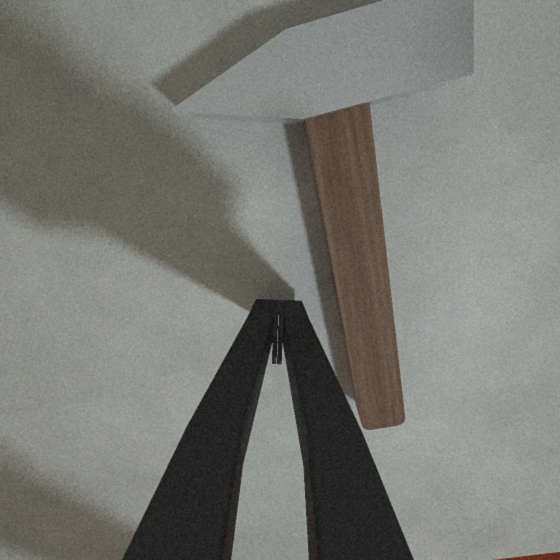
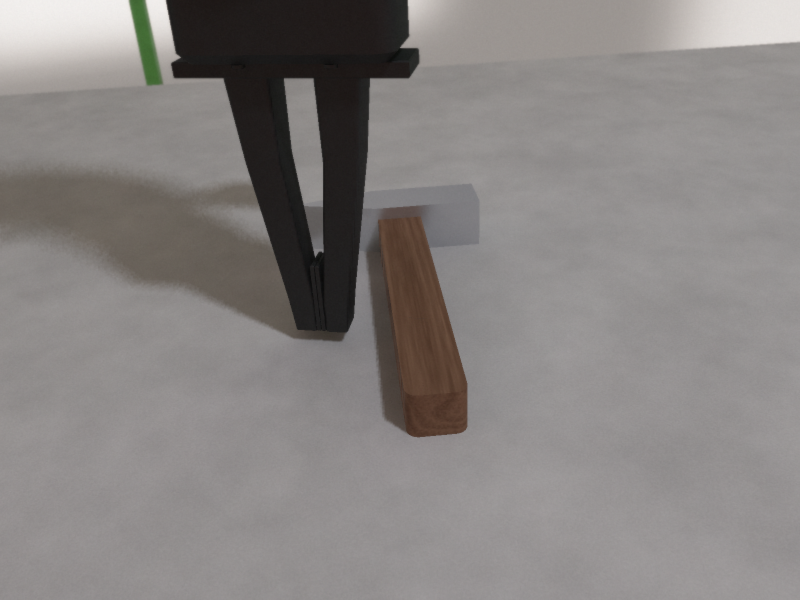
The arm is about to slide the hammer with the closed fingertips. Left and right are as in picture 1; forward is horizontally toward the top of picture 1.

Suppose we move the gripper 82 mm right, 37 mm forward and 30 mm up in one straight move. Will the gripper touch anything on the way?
Yes
